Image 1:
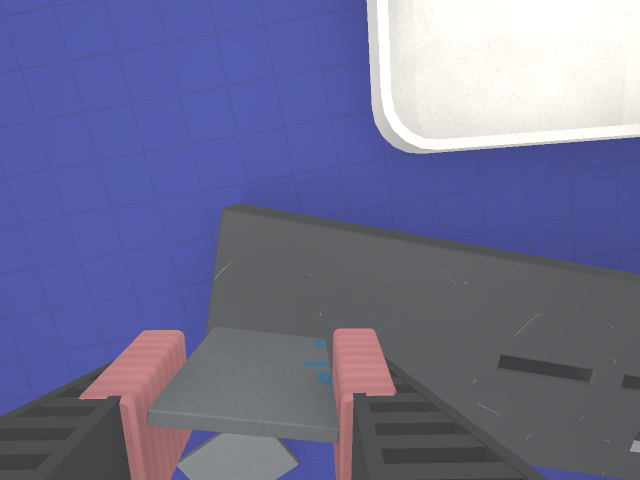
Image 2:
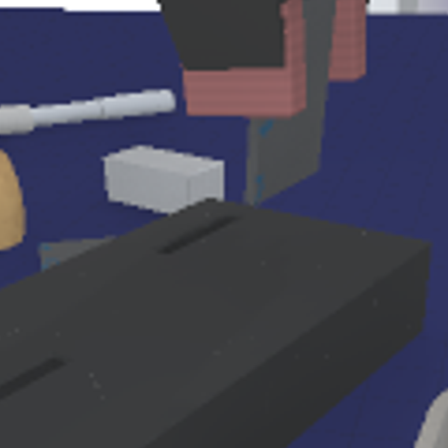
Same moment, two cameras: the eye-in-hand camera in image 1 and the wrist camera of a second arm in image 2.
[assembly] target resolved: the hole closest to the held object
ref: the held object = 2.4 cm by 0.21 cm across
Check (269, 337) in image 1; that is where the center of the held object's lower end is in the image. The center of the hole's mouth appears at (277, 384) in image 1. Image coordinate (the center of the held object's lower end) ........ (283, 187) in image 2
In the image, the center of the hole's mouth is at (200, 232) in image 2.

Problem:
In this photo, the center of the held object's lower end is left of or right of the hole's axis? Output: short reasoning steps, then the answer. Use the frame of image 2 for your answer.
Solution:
Leading end at (283, 187), hole at (200, 232)
Gap along the axis ≈ 11.0 mm
Pushed straight in, it lands at (283, 243)
Its miss has a component of 82.6 px right
Scale that way ≈ 4.94 px/mm
Offset = 82.6 / 4.94 = 16.7 mm
Answer: right

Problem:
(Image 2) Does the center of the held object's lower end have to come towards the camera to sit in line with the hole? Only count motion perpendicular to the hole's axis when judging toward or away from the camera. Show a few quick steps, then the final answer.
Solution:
Image 2: leading end at (283, 187), hole at (200, 232)
Image 1: leading end at (269, 337), hole at (277, 384)
Let g be the gap along the axis, d the offset away from image 2's camera, and s the offset to the right in image 2
s ≈ 16.7 mm
In image 2 it looks 7.6 mm out along the axis: 0.94 g + 0.33 d - 0.02 s = 7.6
In image 1 it looks -3.4 mm across the axis (right is positive): -0.81 d - 0.58 s = -3.4
Solving: g = 11.2 mm, d = -7.8 mm
Answer: no

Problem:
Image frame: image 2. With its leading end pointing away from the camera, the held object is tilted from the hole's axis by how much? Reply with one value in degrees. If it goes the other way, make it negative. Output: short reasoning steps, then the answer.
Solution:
If it were straight, the held object would be seen about 74° from end-on
It's seen about 70° from end-on
Its back end leans 74 - 70 = 4° towards the camera, so its leading end points away from the camera
Answer: 4

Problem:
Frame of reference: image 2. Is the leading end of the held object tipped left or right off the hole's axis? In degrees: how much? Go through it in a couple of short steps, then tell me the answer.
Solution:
Leading end at (283, 187)
10 mm back along its center line: (287, 133)
If it were straight, that would be at (283, 132)
The difference has a component of 4.5 px right
At about 5.42 px/mm, that's 4.5 / 5.42 = 0.8 mm
Its back end leans asin(0.8 / 10) = 5° that way, so its leading end points left
Answer: left, 5°

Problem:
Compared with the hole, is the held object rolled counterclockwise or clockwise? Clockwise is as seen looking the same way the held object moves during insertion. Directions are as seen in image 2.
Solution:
counterclockwise

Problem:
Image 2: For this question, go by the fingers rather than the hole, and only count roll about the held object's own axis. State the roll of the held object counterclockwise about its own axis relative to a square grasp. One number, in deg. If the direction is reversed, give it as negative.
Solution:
-8
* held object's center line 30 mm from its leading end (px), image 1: (246, 418)
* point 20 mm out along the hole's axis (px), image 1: (267, 443)
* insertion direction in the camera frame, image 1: [-0.02, -0.17, 0.98]
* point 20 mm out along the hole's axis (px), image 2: (194, 129)
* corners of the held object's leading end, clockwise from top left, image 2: (244, 203), (308, 169), (317, 172), (254, 206)
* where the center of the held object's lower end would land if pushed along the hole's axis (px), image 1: (275, 317)

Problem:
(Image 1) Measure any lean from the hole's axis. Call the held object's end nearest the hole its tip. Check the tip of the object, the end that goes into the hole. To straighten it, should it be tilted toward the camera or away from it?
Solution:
Toward the camera

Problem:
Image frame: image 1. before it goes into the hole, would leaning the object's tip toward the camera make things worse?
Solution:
no
